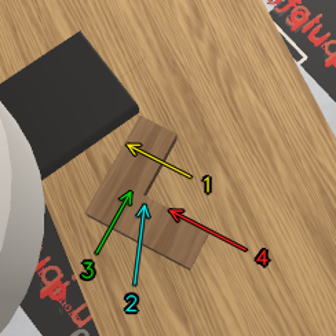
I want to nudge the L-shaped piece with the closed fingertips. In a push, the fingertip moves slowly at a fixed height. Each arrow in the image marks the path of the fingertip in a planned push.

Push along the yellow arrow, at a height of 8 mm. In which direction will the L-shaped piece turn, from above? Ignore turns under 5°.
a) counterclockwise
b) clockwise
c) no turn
a
